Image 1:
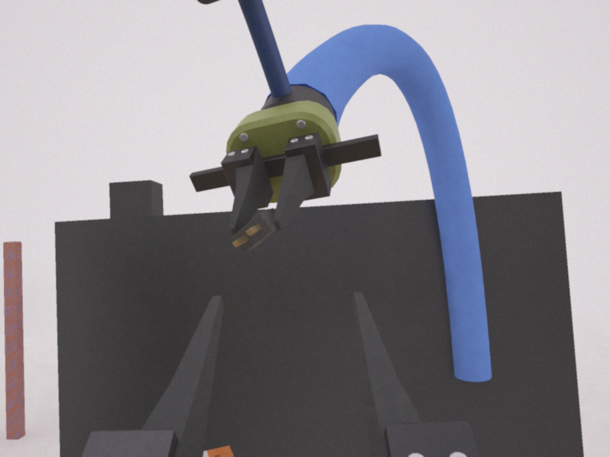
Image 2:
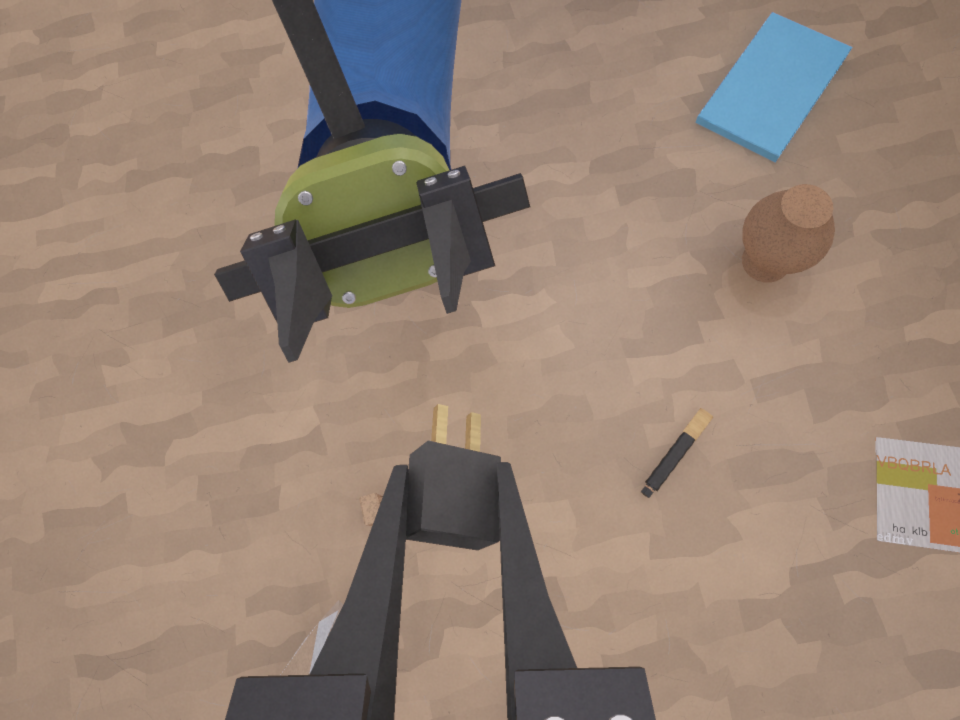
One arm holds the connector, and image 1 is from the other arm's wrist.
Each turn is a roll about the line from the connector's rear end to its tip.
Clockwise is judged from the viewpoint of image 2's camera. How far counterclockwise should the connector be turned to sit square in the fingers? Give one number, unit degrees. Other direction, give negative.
29

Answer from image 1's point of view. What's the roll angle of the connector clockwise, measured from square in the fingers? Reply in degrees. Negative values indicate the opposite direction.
-29

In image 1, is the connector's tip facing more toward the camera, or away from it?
toward

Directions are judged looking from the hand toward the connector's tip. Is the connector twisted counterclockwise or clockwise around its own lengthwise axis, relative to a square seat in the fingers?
clockwise
